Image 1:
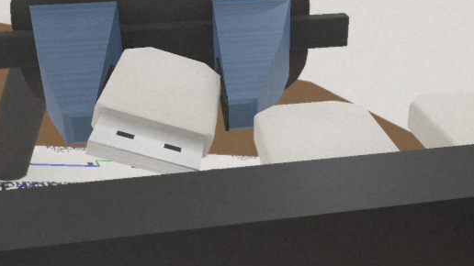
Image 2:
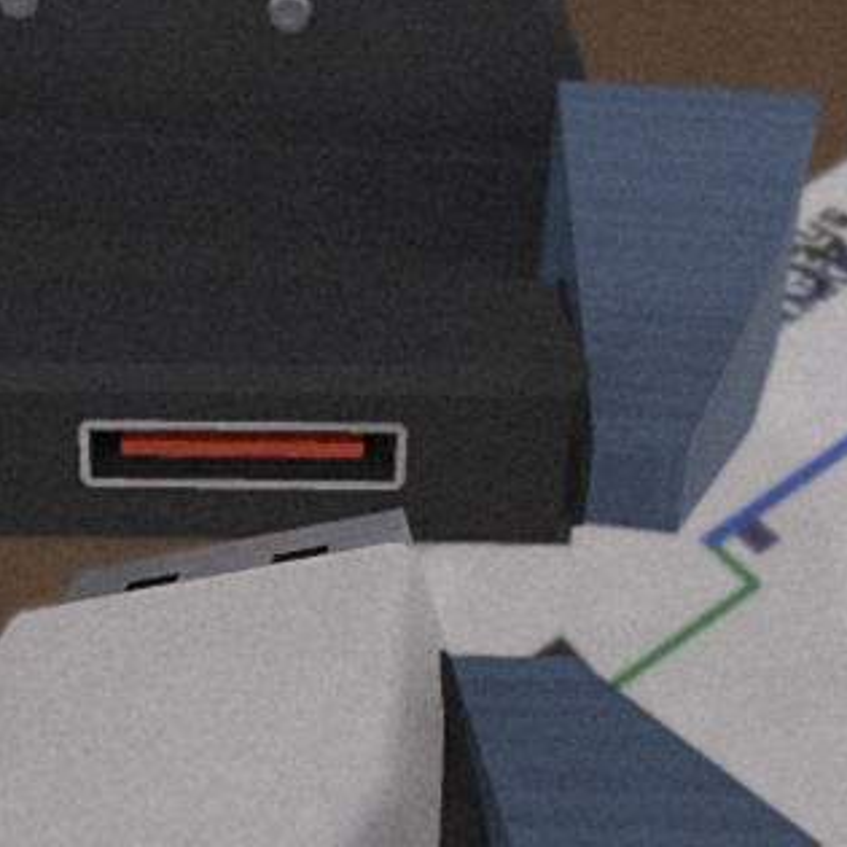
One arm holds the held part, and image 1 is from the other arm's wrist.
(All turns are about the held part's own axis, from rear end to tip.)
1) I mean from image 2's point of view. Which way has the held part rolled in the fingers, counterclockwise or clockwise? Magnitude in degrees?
Counterclockwise, 18 degrees

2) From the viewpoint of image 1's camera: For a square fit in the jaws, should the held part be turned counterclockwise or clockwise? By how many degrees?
Counterclockwise, 18 degrees

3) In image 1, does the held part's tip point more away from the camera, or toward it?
Toward
